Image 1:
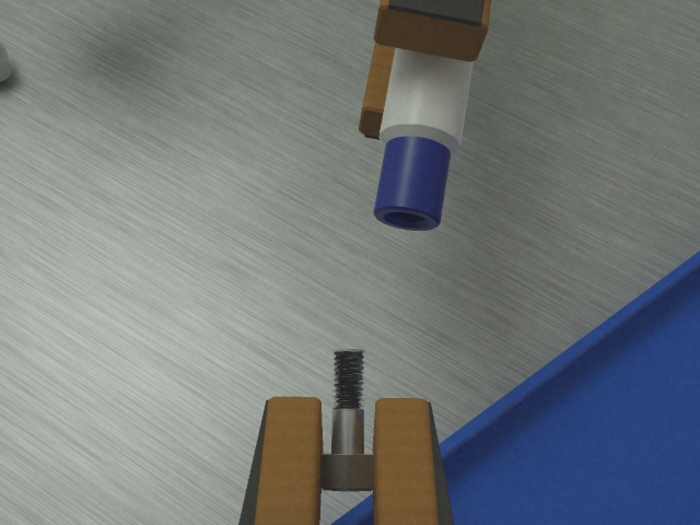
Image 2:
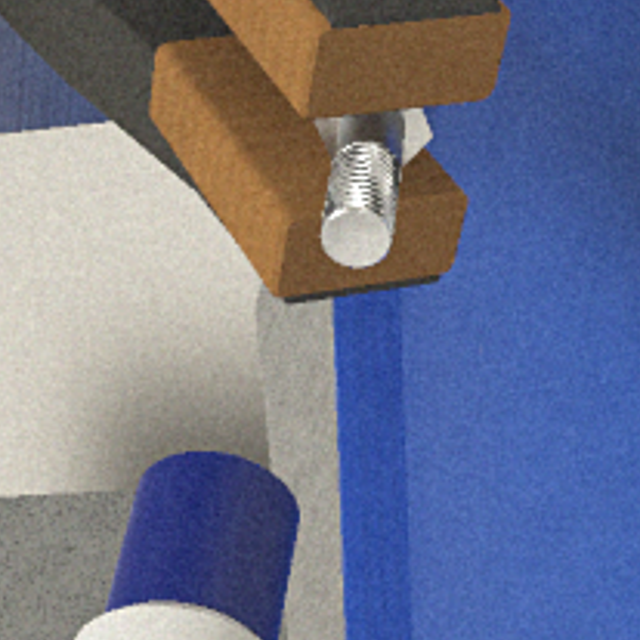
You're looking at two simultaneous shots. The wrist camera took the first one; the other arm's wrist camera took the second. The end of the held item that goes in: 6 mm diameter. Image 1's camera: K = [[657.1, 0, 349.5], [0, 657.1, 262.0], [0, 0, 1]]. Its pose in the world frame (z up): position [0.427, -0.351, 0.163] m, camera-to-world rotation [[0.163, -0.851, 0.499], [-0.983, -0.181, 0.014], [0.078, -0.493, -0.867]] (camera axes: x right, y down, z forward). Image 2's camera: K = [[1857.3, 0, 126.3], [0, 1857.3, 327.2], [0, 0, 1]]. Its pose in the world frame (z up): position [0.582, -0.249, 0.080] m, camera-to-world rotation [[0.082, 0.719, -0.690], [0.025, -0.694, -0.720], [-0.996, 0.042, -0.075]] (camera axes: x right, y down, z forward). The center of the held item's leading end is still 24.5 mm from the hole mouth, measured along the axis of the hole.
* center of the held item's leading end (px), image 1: [349, 350]
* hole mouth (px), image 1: [406, 220]
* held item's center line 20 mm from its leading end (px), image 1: [347, 463]
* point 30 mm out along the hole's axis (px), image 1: [378, 384]
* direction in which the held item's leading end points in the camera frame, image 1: [0.01, -0.97, 0.25]
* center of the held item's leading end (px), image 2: [356, 239]
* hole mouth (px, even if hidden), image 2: [218, 502]
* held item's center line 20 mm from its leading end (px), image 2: [373, 118]
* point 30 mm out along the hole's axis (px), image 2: [278, 234]
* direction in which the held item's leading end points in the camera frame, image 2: [-0.18, 0.58, -0.79]
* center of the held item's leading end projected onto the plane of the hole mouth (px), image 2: [315, 466]
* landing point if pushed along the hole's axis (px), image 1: [371, 225]

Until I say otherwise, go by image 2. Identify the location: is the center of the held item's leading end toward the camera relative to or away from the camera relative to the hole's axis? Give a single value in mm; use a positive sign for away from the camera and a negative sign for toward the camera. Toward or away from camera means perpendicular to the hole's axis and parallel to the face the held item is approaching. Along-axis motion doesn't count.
-6.3

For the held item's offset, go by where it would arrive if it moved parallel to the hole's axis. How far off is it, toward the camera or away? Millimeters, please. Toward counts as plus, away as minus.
+6.3 mm

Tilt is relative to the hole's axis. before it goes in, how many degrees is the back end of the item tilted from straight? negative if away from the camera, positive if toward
-9.6°

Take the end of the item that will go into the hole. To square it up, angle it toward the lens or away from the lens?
Away from the lens

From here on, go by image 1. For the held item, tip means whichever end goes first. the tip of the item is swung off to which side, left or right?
left

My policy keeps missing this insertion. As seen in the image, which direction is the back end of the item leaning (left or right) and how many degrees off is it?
Right, 9.5 degrees
